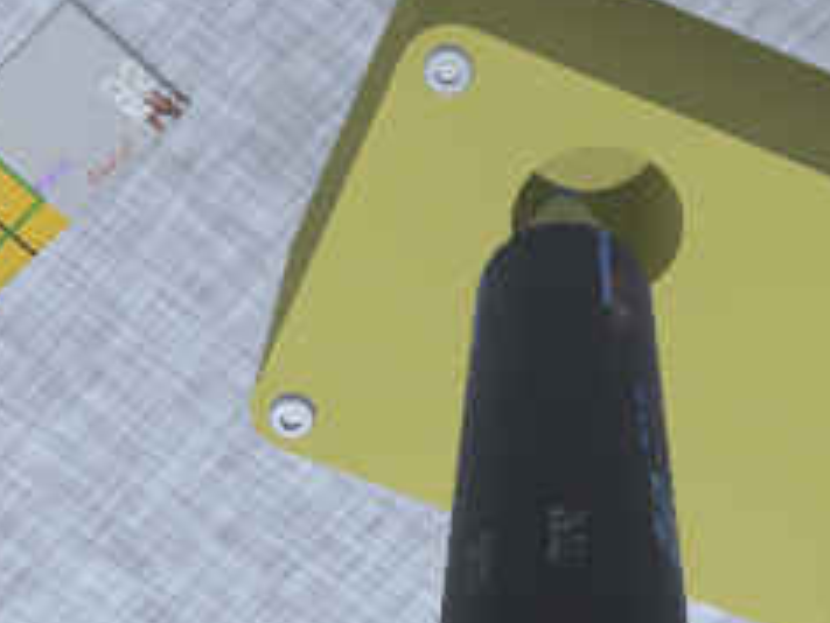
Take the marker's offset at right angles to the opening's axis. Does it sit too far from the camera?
No.

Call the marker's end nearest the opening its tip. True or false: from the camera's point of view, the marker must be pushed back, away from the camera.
True

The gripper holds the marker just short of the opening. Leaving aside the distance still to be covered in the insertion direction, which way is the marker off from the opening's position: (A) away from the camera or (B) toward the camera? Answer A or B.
B

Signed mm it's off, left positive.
3.7 mm

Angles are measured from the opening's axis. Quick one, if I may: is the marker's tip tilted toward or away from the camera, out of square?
Away
